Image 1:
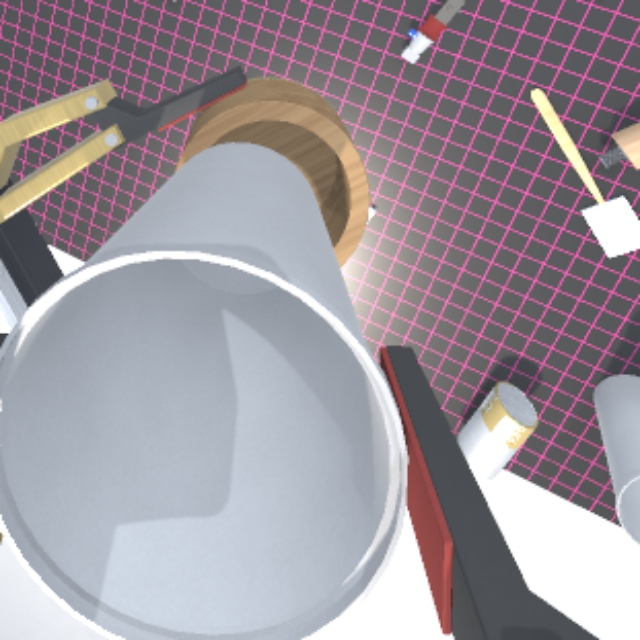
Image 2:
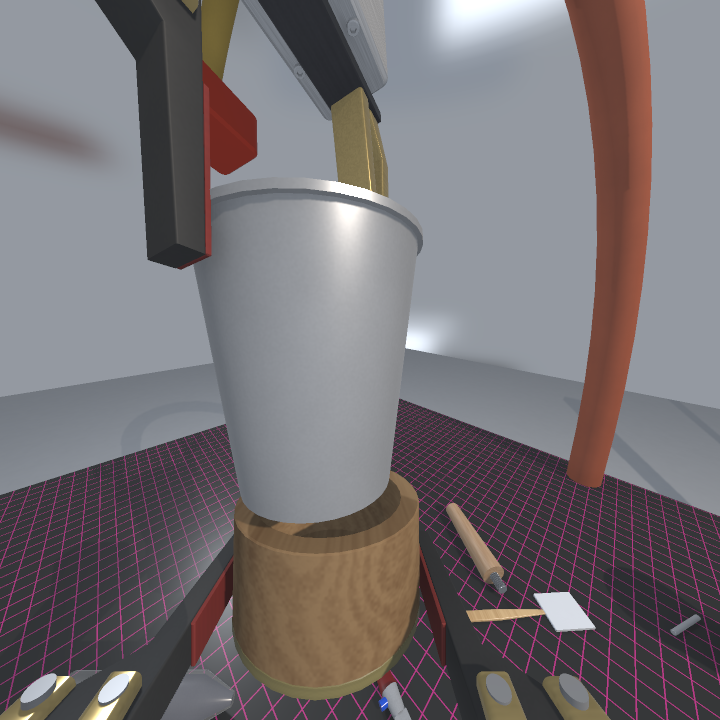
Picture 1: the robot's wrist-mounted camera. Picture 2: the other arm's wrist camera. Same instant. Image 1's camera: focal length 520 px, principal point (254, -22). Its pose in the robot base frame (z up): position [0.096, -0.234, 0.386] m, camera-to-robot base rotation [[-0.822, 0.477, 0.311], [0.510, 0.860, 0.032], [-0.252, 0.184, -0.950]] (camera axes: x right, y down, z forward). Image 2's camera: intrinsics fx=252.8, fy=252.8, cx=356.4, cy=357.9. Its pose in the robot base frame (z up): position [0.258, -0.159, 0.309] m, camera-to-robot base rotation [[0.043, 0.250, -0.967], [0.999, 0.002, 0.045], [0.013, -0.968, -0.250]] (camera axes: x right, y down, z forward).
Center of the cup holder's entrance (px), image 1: (270, 199)
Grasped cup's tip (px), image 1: (240, 219)
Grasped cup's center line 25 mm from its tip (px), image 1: (229, 270)
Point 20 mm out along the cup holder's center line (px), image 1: (272, 232)
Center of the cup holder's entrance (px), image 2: (330, 491)
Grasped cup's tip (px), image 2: (318, 474)
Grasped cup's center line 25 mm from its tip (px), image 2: (315, 401)
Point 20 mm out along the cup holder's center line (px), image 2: (330, 437)
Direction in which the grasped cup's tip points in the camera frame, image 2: [0.02, 1.00, 0.05]
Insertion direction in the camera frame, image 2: [0.00, 1.00, -0.04]
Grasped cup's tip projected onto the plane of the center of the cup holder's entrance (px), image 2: (317, 504)
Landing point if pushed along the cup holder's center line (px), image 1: (241, 203)

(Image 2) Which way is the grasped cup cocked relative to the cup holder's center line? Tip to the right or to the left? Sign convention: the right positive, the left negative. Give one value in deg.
1.9

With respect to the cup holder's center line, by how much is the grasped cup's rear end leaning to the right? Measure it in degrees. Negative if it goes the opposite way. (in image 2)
-1.9

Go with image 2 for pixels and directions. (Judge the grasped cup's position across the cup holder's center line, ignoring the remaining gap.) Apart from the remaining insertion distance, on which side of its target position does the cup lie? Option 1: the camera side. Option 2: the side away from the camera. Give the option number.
1

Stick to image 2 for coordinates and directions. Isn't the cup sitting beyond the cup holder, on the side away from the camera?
No

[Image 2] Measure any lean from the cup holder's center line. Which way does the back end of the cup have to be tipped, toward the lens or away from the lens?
Away from the lens

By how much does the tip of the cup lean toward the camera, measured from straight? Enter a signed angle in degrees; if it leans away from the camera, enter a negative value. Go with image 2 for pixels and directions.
-4.9°

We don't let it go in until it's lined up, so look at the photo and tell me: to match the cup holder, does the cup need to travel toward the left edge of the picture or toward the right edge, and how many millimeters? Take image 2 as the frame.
Toward the right edge, 4 mm
